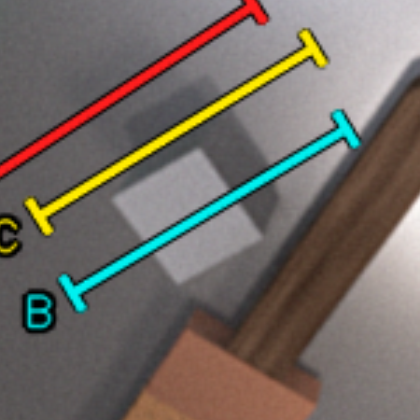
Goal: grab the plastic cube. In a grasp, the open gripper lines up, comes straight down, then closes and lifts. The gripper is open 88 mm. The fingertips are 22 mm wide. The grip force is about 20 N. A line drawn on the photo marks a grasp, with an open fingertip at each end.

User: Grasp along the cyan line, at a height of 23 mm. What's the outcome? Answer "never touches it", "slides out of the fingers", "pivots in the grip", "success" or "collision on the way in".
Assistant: success
